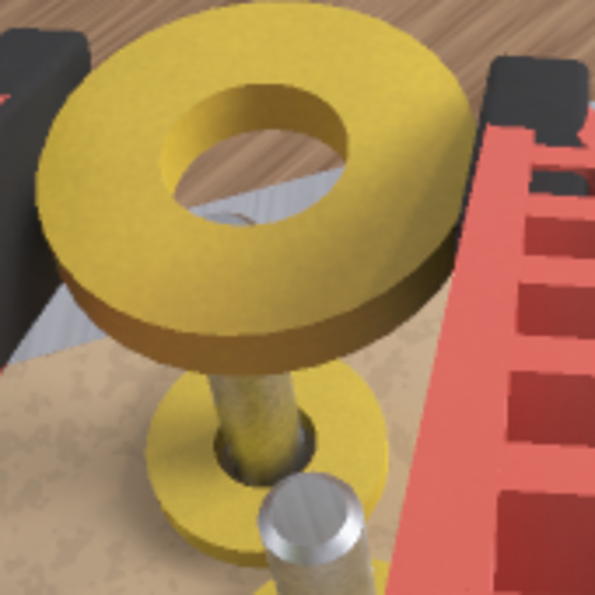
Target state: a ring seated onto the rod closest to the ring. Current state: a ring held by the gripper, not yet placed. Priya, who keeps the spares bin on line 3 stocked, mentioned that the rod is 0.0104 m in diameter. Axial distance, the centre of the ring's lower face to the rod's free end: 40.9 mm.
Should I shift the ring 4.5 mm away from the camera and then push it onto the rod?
No. That move goes the wrong way. Shift the ring 4.5 mm towards the camera. Then push it straight on.
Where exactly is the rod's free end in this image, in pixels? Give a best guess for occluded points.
(308, 511)
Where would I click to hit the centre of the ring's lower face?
(262, 197)
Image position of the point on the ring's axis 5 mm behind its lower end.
(254, 152)
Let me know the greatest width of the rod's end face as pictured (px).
78
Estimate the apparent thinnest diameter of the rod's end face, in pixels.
69
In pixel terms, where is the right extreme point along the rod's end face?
(347, 503)
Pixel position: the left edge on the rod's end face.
(270, 518)
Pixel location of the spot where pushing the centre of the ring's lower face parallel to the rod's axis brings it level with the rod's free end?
(312, 469)
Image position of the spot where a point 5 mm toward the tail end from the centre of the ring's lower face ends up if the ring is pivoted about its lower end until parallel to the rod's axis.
(255, 153)
